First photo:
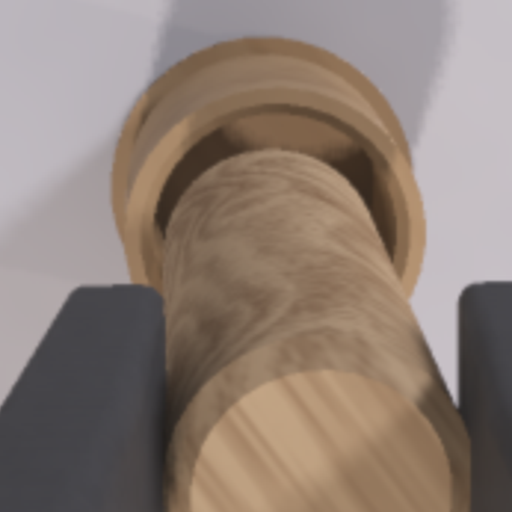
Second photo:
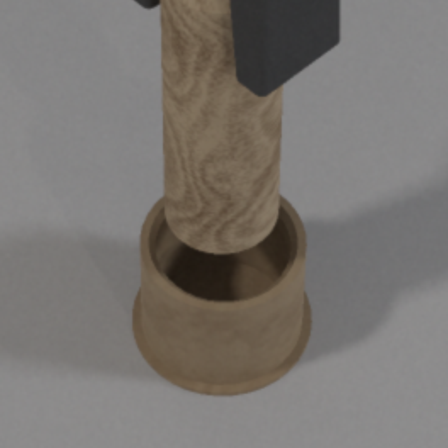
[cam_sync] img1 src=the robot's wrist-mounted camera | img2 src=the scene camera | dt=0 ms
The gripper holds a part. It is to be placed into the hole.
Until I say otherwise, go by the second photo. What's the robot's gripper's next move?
It's lined up and straight, so guide it straight in.
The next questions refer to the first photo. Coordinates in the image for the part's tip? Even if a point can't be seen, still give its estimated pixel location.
[269, 250]
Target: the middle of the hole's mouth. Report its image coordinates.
[275, 237]
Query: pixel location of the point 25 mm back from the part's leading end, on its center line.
[282, 312]
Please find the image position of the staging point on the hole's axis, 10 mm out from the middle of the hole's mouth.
[281, 258]
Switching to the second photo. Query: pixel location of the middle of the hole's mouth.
[223, 241]
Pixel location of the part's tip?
[221, 213]
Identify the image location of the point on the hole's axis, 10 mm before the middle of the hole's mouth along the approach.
[223, 211]
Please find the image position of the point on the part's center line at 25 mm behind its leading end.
[222, 134]
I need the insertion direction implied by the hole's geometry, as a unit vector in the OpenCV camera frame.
[-0.01, 0.65, 0.76]
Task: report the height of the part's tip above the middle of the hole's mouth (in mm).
7.7
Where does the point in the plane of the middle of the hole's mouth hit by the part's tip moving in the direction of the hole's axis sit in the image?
[221, 237]
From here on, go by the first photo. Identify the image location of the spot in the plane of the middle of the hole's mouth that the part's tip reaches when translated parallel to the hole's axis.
[265, 233]
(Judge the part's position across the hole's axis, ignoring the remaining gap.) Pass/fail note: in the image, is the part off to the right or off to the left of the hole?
Off to the left
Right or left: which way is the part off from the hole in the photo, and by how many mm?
Left, 1.1 mm
